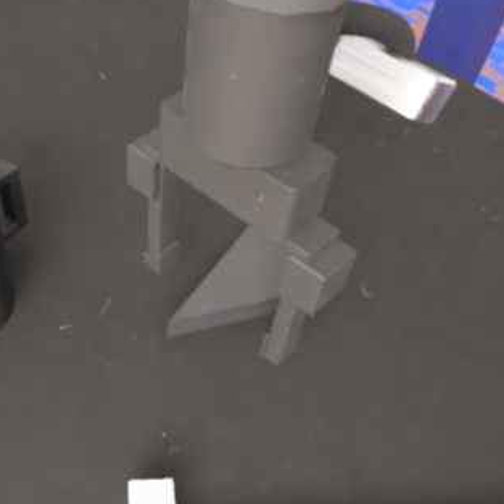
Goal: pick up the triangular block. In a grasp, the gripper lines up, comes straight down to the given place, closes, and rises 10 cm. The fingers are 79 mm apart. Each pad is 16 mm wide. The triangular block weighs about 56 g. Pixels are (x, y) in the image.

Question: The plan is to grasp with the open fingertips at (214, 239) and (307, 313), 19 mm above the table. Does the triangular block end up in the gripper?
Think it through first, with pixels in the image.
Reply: Way in: clear.
Between the pads: nothing. They close 3 mm short of it.
Answer: No.
